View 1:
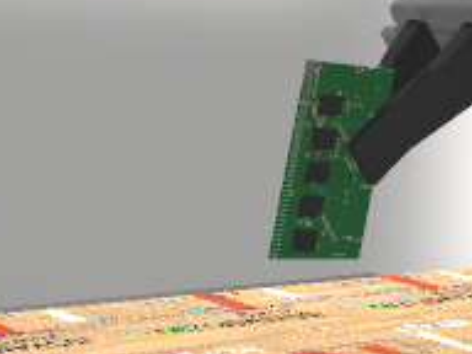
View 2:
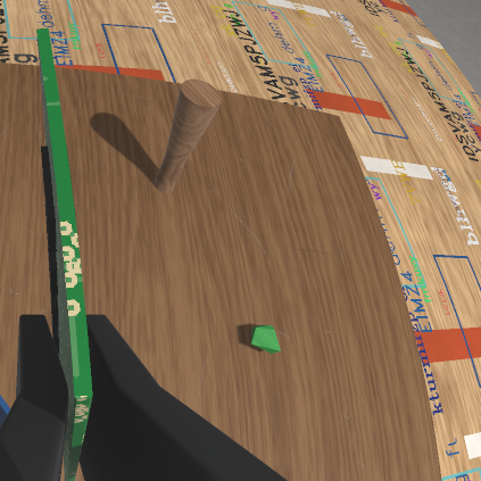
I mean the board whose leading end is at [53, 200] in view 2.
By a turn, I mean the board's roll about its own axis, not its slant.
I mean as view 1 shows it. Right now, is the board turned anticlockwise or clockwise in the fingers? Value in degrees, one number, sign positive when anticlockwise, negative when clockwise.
-9.2
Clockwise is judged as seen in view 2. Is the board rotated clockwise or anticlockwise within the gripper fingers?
Anticlockwise
